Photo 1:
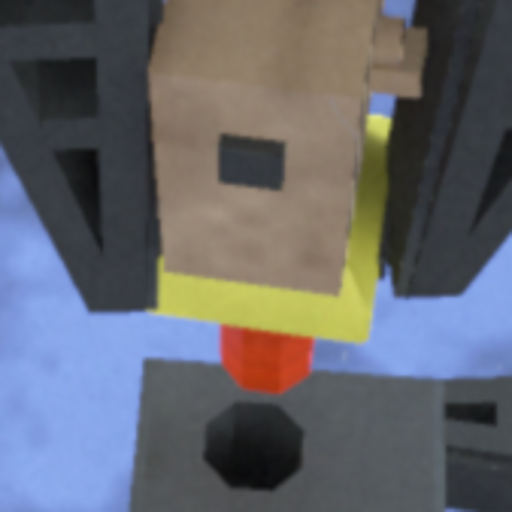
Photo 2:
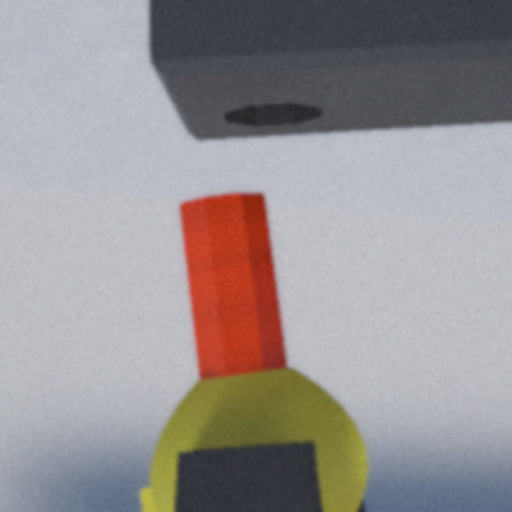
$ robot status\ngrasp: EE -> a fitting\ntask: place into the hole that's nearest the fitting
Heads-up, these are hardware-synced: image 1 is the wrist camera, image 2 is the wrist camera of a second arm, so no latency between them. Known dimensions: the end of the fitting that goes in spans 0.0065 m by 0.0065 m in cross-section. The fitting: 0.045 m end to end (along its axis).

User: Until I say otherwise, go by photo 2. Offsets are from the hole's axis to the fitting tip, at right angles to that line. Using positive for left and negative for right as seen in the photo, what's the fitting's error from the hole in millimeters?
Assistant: +4.2 mm
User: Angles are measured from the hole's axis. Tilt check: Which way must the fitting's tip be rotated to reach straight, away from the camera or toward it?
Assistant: The tip must be rotated 2.3° away from the camera.
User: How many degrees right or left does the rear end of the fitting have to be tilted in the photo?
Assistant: 5.0° left.
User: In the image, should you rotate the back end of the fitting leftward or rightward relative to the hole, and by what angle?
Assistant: Leftward, 5.0°
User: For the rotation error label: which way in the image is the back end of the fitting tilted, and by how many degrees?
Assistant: Right, 5.0°
